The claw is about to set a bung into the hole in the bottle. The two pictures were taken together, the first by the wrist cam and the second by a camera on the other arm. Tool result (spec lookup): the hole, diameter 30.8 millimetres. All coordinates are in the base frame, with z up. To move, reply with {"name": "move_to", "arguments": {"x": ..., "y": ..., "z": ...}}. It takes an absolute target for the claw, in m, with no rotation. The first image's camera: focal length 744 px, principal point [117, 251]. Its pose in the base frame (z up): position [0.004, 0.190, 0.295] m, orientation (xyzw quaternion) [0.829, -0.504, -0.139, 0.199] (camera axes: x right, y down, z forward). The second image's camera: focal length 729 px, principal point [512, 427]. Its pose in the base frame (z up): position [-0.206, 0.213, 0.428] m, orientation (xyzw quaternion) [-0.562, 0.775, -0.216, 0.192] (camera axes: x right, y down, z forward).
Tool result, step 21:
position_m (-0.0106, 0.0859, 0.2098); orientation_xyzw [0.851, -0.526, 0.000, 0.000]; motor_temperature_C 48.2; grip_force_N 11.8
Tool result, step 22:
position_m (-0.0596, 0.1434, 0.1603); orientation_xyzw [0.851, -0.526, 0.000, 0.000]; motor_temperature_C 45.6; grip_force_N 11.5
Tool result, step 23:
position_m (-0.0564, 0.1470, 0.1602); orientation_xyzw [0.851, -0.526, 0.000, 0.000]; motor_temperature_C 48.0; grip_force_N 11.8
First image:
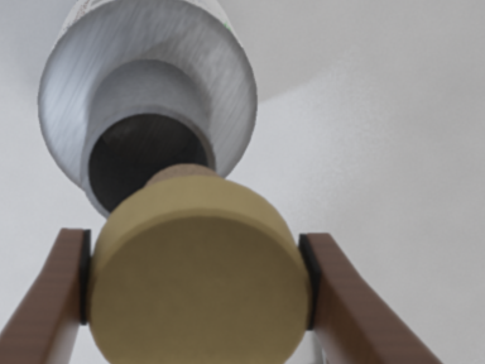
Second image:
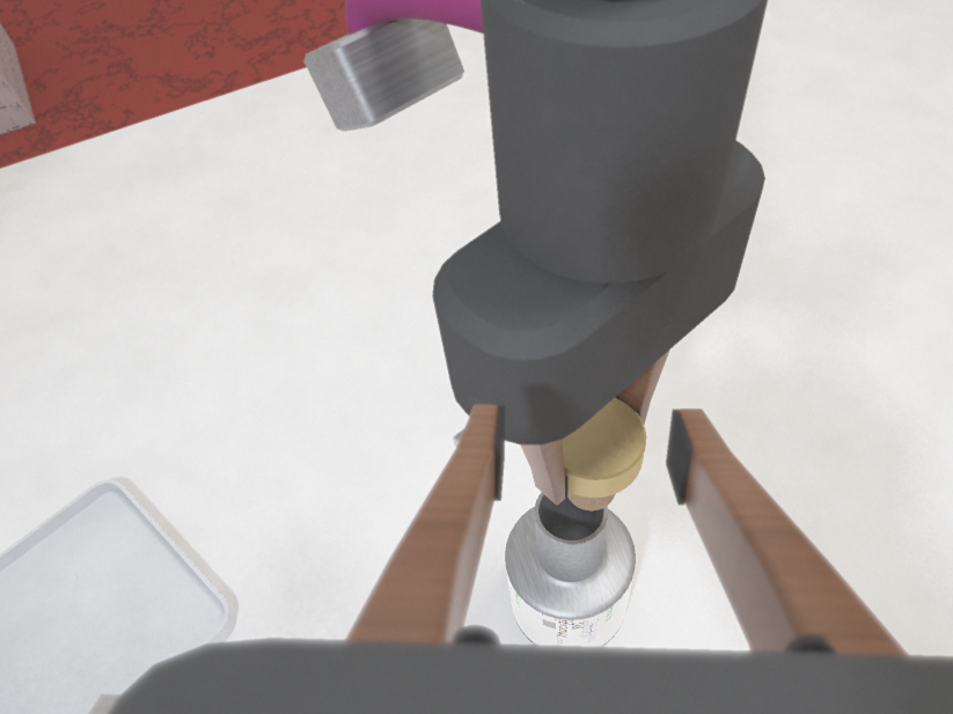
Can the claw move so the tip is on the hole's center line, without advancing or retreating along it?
{"name": "move_to", "arguments": {"x": -0.0573, "y": 0.1567, "z": 0.1602}}
